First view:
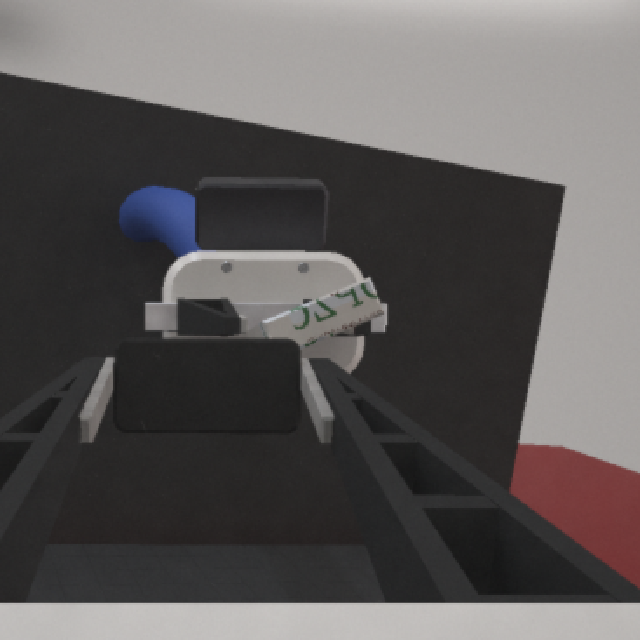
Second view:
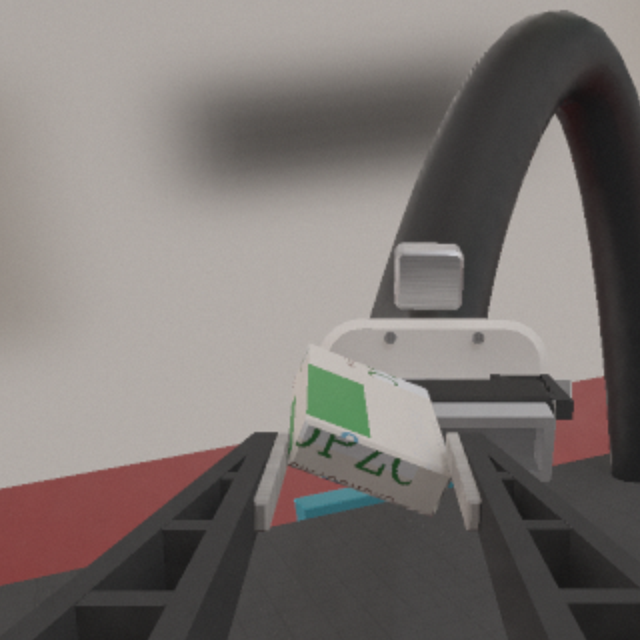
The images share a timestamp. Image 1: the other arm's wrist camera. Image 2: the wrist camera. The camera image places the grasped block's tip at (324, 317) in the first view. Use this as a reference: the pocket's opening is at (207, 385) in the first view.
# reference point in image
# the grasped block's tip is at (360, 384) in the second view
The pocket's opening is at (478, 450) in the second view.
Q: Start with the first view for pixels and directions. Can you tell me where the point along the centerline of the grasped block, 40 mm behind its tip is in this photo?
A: (296, 329)

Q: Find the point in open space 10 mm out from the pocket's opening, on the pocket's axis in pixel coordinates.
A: (207, 385)

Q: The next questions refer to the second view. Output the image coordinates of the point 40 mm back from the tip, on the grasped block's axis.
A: (369, 454)

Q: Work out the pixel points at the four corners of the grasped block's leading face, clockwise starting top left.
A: (311, 346), (421, 390), (407, 421), (297, 378)

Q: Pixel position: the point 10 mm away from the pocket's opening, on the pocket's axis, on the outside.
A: (483, 467)

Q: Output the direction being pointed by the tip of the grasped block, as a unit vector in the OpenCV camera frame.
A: [-0.08, -0.39, 0.92]

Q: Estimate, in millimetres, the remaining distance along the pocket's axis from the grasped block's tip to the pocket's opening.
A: 1 mm

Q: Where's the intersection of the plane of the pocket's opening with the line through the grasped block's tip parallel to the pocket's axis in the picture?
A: (360, 383)

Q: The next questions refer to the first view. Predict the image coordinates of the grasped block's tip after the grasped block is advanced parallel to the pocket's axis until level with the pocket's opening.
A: (324, 317)

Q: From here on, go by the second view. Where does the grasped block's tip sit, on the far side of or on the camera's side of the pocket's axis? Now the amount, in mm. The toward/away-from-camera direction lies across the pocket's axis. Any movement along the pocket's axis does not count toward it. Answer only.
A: Camera's side, 20 mm

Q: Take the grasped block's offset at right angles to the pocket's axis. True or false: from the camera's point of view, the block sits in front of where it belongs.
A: True

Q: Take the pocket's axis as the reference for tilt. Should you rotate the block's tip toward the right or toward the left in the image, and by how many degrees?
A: Toward the right, 3°

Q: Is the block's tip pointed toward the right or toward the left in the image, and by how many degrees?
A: Toward the left, 3°

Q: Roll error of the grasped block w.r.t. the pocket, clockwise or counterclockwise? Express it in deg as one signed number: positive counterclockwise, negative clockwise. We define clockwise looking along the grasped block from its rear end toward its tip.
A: -23

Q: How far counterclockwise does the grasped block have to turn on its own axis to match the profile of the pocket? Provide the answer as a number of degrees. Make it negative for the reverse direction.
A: 23

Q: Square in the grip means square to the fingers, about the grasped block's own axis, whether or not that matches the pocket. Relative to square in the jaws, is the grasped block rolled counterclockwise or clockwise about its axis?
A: Clockwise
